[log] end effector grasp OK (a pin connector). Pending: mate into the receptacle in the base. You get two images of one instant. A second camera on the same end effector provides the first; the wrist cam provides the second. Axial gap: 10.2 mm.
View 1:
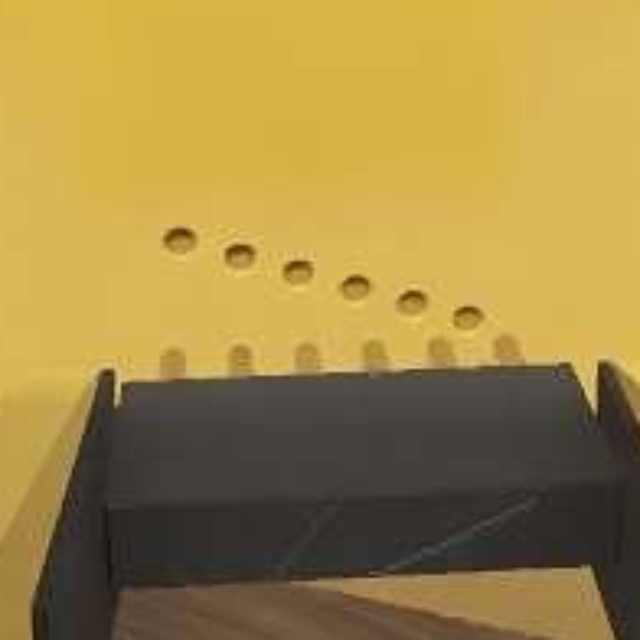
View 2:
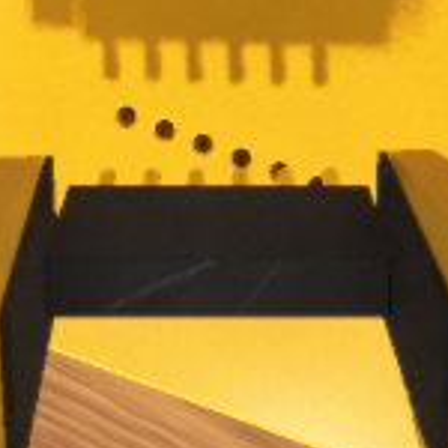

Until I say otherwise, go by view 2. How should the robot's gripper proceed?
Swing the pin connector's rear end 2.3° to the left and 6.5° toward the viewer, pivoting on its leading end. Roll it 20.3° clockwise, as seen from its rear end. Then push it straight in.
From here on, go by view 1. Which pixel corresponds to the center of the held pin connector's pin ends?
(340, 352)
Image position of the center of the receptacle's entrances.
(327, 283)
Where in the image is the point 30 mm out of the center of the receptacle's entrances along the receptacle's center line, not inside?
(369, 526)
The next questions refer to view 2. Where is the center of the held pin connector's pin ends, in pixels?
(218, 176)
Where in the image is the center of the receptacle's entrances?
(221, 151)
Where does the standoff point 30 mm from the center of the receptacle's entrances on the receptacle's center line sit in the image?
(211, 241)
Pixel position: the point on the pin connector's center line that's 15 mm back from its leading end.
(217, 239)
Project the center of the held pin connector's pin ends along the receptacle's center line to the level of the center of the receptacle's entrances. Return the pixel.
(221, 150)
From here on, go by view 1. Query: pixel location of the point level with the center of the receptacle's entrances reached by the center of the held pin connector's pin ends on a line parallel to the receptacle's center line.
(328, 283)
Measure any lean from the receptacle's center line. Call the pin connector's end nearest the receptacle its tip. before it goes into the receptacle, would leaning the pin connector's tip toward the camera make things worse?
no
